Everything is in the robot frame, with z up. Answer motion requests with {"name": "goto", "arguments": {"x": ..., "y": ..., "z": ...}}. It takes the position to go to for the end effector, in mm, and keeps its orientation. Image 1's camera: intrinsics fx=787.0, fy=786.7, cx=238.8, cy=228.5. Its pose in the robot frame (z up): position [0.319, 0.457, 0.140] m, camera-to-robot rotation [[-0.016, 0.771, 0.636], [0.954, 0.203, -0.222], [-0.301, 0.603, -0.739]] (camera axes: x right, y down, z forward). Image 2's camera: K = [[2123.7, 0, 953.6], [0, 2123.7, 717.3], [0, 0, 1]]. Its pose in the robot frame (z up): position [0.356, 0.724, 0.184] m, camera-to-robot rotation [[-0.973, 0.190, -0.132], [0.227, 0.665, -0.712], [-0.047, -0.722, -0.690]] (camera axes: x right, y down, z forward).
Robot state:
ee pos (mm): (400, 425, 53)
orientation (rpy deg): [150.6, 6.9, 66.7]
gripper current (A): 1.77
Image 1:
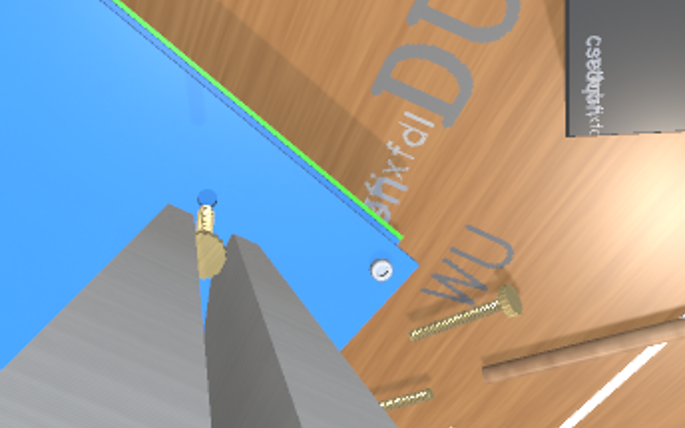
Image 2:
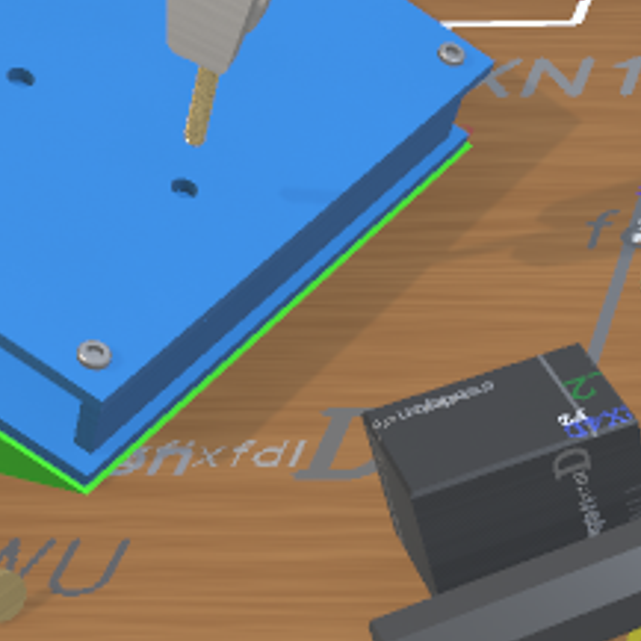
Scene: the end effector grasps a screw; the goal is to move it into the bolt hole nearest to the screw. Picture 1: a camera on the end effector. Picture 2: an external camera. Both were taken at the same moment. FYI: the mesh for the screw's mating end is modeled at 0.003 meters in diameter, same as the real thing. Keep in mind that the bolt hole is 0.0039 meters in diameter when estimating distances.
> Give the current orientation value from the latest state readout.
[150.6, 6.9, 66.7]

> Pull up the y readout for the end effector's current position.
425

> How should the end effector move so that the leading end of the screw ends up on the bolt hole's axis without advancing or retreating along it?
{"name": "goto", "arguments": {"x": 400, "y": 425, "z": 53}}

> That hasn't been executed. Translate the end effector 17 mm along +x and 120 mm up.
{"name": "goto", "arguments": {"x": 417, "y": 425, "z": 173}}
